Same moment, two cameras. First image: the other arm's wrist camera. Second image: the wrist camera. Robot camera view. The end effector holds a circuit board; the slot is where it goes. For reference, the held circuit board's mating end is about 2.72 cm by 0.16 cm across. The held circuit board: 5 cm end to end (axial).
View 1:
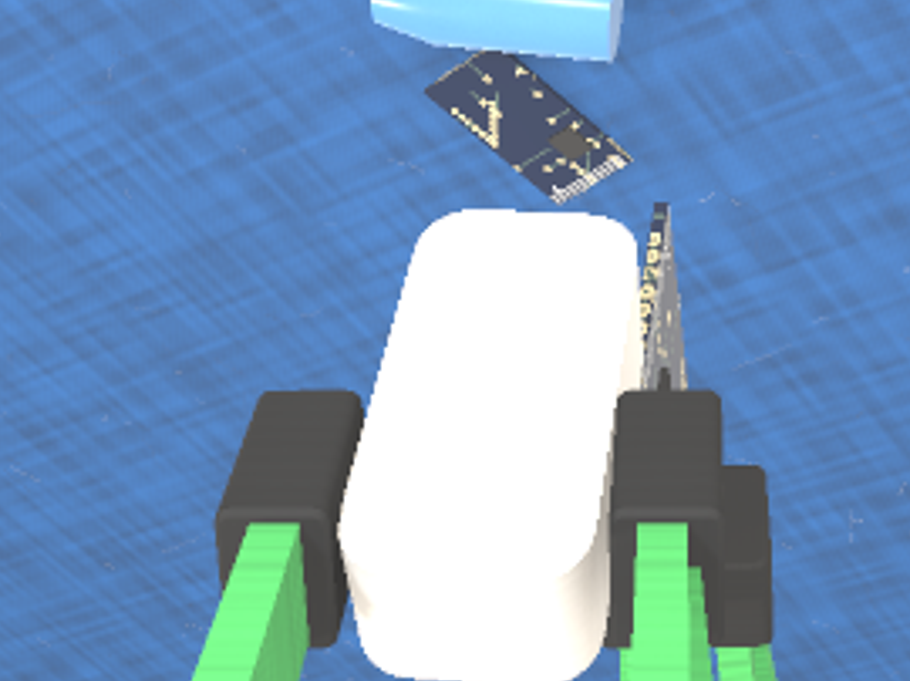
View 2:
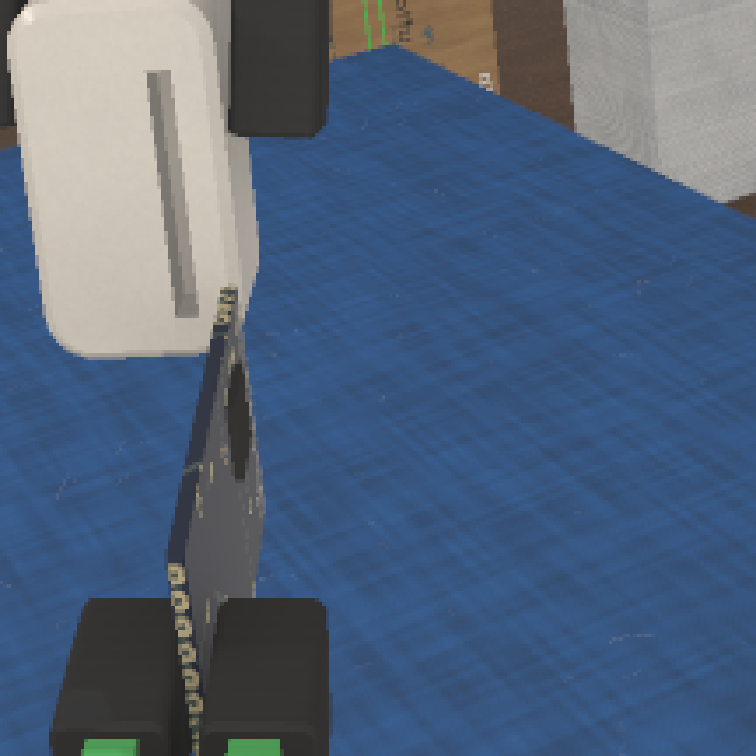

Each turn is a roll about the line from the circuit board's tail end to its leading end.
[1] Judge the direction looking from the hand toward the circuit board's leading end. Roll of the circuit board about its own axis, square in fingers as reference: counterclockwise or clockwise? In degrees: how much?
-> 4° counterclockwise
